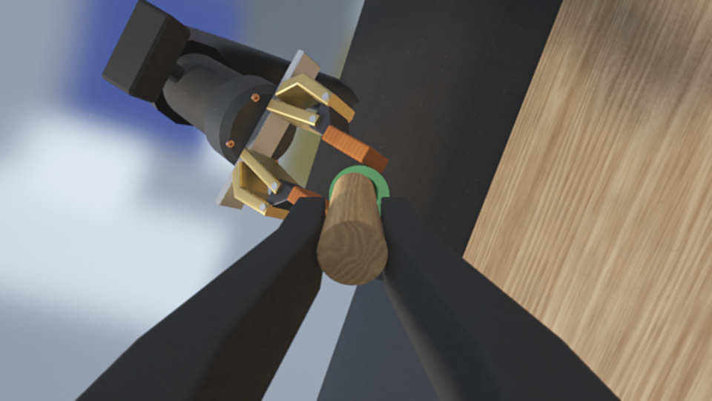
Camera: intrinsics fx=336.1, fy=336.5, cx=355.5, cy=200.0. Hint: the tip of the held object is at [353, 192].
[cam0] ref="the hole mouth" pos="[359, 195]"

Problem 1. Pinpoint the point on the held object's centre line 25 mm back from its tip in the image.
[353, 206]

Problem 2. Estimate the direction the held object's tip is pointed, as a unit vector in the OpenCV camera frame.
[0.00, -0.26, 0.96]

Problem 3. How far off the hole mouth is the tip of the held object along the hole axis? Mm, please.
Hard to tell when looking along the axis: roughly 8 to 27 mm. A side view would settle it.

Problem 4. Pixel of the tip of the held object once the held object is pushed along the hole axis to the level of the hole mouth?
[354, 190]

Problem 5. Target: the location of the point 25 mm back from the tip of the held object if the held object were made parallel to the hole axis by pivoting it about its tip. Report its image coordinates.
[353, 197]

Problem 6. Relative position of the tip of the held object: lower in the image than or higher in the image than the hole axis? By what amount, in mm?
Higher, 3 mm

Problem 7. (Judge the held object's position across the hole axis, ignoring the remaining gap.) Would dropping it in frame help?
Yes

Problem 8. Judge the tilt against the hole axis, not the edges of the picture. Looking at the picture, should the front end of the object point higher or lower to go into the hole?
lower
